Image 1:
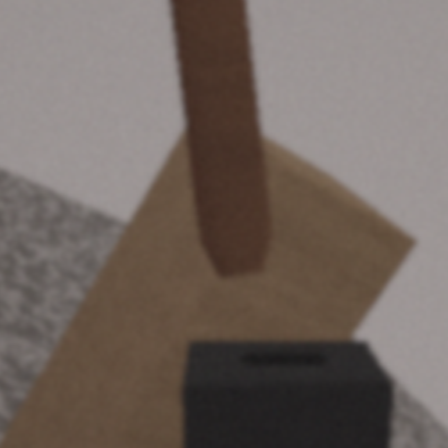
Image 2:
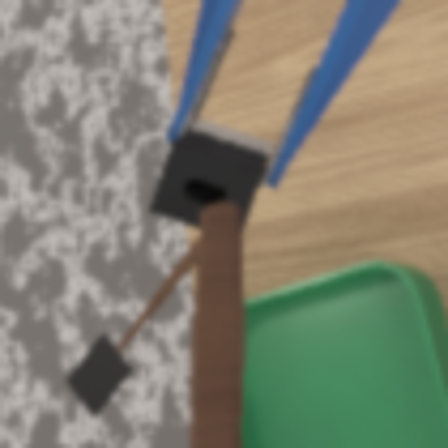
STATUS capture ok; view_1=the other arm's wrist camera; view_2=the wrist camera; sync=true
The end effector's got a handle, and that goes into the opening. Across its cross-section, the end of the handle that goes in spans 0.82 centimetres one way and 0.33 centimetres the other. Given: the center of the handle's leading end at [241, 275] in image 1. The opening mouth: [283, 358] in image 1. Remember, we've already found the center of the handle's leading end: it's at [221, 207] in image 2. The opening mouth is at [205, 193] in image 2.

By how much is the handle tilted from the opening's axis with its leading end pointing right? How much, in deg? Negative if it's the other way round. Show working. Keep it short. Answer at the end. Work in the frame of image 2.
Leading end at [221, 207]
50 mm back along its center line: [219, 307]
If it were straight, that would be at [194, 259]
The difference has a component of 23.5 px right
At about 6.26 px/mm, that's 23.5 / 6.26 = 3.8 mm
Its tail end leans asin(3.8 / 50) = 4° that way, so its leading end points left
Answer: -4
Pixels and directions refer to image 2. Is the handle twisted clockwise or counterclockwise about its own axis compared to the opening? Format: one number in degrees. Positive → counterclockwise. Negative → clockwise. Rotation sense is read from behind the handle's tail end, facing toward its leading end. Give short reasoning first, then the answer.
Across its leading end, its midline runs from [209, 208] to [233, 206]
Matched to the opening, that would run from [210, 204] to [232, 211]
So it's rolled about 24° counterclockwise
Answer: 24
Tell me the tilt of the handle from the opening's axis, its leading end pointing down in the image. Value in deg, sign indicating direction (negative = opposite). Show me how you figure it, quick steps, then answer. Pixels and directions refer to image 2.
Leading end at [221, 207]
50 mm back along its center line: [219, 307]
If it were straight, that would be at [194, 259]
The difference has a component of 48.5 px down in the image
At about 6.13 px/mm, that's 48.5 / 6.13 = 7.9 mm
Its tail end leans asin(7.9 / 50) = 9° that way, so its leading end points up in the image
Answer: -9
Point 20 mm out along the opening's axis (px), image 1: [287, 170]
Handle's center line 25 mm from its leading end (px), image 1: [211, 27]
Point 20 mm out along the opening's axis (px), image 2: [195, 208]
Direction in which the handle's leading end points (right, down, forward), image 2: [-0.01, -0.30, 0.95]
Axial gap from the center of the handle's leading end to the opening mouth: 9.1 mm
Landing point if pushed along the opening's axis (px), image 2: [225, 200]
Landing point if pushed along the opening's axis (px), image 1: [241, 358]
